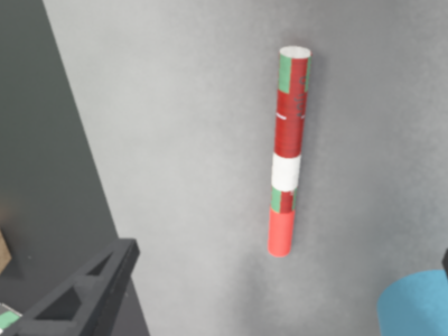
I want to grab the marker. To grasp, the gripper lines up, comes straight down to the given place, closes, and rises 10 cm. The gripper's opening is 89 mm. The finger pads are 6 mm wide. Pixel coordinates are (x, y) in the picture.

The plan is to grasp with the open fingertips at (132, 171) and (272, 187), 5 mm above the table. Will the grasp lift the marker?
No
